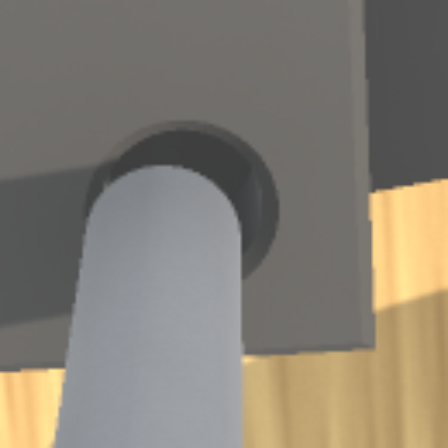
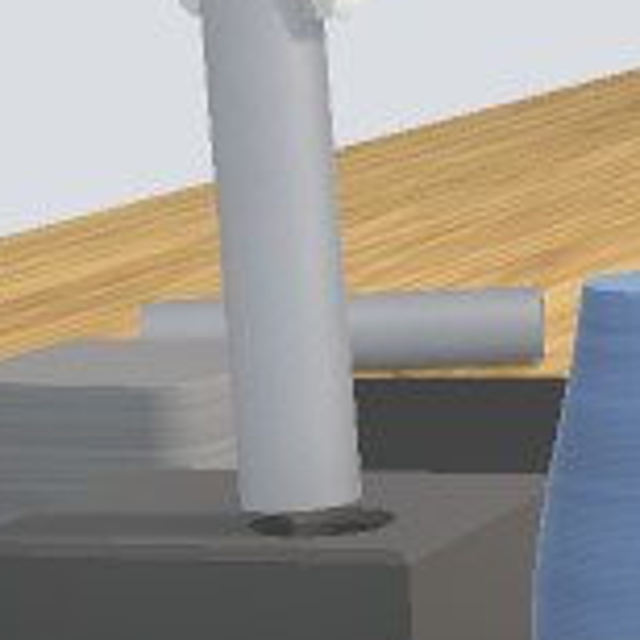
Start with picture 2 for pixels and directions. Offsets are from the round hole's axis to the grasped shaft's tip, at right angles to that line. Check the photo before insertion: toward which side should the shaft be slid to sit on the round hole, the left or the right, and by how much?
The right, 2.4 mm
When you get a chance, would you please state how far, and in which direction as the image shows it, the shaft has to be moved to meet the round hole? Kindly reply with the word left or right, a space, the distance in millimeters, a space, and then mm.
right 2.4 mm
